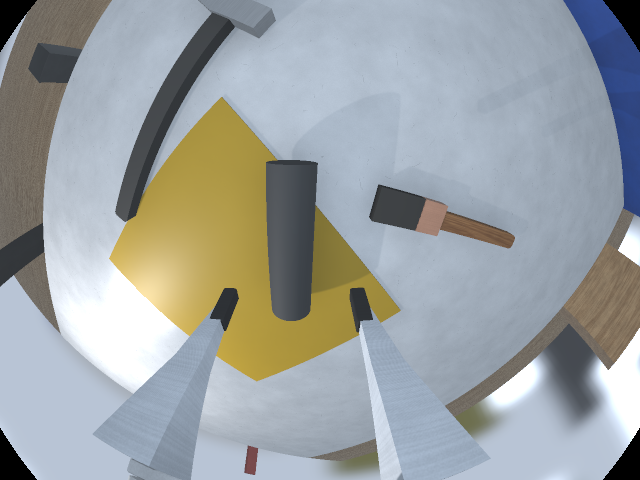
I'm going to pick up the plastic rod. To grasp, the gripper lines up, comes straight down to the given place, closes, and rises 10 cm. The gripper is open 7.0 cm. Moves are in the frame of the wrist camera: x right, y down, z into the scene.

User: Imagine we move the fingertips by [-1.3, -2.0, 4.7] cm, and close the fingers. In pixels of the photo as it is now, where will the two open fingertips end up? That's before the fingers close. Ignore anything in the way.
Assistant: [241, 257] and [326, 256]

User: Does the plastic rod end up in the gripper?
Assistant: No

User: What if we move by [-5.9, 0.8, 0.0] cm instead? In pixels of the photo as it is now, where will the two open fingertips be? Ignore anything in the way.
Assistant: [165, 297] and [255, 304]
